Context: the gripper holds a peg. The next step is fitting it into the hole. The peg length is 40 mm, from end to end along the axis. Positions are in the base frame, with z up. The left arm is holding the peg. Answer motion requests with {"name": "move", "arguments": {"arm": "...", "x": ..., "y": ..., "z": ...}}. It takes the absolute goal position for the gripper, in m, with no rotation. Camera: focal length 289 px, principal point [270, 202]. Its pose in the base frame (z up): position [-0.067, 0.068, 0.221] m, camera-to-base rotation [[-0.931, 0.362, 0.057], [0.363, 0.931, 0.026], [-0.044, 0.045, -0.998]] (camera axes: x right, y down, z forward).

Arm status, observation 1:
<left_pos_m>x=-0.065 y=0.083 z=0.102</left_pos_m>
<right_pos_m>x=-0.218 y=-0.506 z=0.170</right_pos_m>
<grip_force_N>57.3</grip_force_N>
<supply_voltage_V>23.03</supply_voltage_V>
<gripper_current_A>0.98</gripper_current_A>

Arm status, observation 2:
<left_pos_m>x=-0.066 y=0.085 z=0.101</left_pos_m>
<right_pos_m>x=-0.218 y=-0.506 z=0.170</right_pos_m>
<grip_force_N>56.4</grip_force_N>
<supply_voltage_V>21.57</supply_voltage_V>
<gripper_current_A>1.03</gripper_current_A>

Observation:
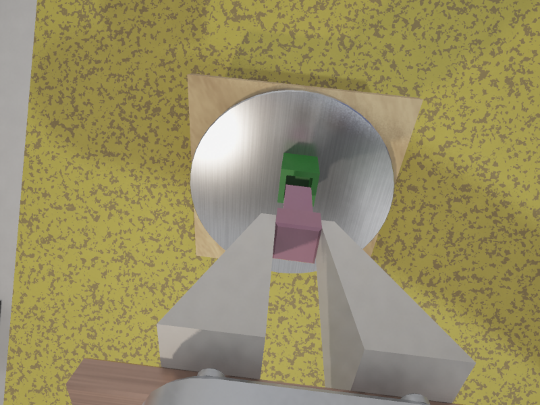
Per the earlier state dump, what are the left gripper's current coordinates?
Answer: x=-0.066 y=0.085 z=0.101
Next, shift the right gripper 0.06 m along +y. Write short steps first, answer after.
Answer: Now at x=-0.218 y=-0.506 z=0.170
Move by x=0.000 y=0.060 z=0.000
x: -0.218 + 0.000 = -0.218
y: -0.506 + 0.060 = -0.446
z: 0.170 + 0.000 = 0.170
Final answer: {"name": "move", "arguments": {"arm": "right", "x": -0.218, "y": -0.446, "z": 0.170}}
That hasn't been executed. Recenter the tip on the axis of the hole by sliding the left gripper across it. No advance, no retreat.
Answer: {"name": "move", "arguments": {"arm": "left", "x": -0.066, "y": 0.085, "z": 0.101}}
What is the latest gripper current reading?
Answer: 1.03 A
